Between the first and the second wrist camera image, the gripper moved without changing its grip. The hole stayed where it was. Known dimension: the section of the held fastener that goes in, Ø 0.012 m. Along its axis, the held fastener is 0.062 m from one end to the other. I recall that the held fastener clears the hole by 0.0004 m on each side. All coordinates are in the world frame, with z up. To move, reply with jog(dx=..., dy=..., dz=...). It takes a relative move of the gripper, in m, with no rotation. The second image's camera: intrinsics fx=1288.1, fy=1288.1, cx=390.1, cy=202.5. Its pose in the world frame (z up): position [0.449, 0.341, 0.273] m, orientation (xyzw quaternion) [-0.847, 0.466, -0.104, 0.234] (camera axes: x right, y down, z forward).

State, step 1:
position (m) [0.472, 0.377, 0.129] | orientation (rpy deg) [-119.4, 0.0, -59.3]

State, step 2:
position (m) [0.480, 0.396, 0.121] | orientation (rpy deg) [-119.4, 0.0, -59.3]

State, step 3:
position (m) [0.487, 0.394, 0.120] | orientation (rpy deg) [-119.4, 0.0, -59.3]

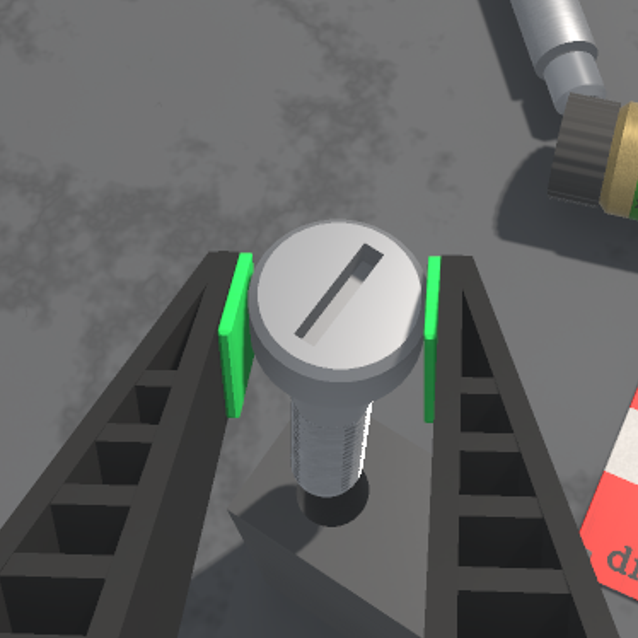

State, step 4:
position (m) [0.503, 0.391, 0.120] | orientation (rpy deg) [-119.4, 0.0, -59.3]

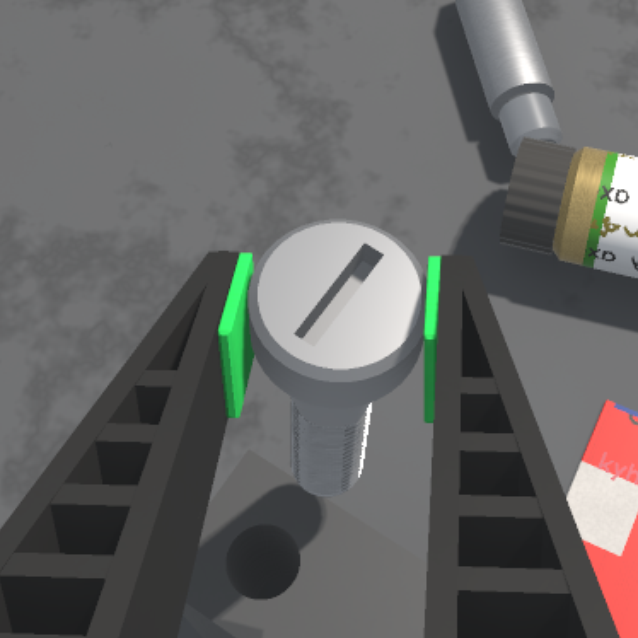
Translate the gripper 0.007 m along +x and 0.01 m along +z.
jog(dx=0.007, dy=0.000, dz=0.010)
